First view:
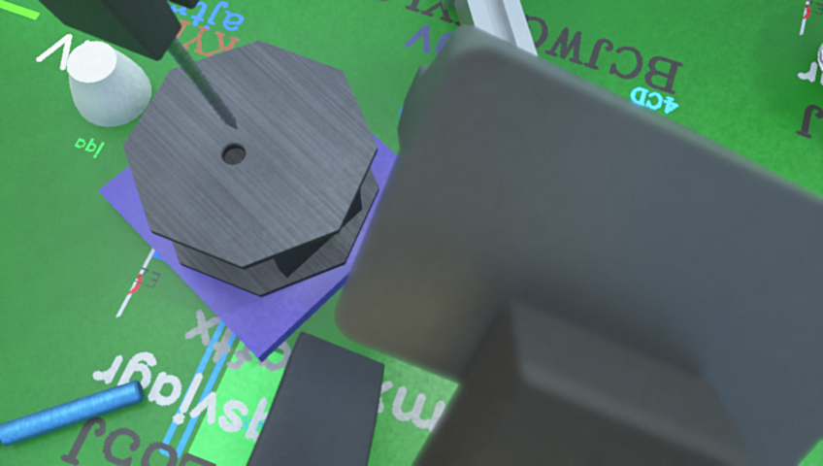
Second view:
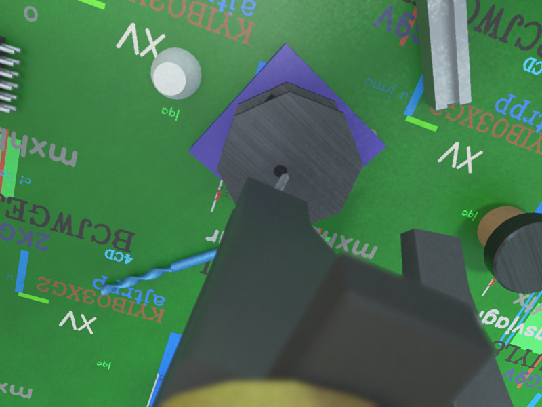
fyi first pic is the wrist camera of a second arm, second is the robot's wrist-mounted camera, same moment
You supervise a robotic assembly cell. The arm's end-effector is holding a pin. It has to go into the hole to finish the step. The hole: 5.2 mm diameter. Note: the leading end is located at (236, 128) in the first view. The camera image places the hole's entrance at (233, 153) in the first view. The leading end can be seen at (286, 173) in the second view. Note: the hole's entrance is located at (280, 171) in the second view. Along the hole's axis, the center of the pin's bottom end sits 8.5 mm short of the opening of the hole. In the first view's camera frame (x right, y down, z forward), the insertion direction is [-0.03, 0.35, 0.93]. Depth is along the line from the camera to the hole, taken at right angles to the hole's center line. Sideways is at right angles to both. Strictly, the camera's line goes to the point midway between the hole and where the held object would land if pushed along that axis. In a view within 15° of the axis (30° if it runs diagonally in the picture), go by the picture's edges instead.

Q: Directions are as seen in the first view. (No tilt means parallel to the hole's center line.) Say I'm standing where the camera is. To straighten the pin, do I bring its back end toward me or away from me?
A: Toward
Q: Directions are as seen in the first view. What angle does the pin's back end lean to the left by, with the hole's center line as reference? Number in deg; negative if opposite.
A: 9
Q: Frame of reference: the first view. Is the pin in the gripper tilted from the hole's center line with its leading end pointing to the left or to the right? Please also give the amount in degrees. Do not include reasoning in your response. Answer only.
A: 9° right
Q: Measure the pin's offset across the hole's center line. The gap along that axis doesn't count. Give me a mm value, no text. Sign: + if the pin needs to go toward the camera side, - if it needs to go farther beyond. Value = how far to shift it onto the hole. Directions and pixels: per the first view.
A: 0.8
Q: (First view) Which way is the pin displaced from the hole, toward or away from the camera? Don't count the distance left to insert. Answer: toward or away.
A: away
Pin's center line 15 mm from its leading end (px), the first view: (207, 90)
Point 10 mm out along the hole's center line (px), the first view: (224, 132)
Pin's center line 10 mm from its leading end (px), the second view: (282, 181)
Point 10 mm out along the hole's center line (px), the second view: (281, 180)
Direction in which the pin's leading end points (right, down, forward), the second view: [0.18, -0.36, 0.92]
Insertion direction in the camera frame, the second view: [-0.02, -0.40, 0.91]
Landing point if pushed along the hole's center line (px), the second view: (286, 166)
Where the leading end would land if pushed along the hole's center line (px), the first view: (243, 146)
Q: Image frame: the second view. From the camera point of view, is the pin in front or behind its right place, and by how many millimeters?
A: In front, 1.7 mm
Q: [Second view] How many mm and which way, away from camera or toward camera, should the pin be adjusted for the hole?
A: 1.7 mm away from the camera.
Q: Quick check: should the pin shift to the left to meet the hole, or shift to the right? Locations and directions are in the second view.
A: It should shift to the left.
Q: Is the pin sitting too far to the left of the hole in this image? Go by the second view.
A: No
